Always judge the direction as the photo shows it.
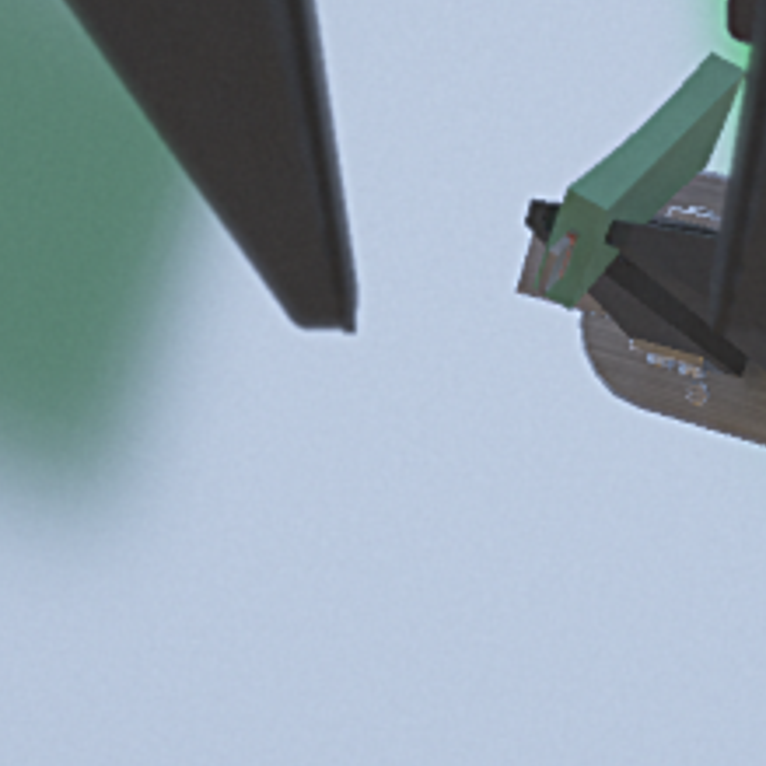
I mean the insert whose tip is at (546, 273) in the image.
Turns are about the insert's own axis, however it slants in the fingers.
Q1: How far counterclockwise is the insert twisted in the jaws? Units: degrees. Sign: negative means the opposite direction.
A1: -19
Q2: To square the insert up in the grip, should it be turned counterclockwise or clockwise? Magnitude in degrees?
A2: Counterclockwise, 19°
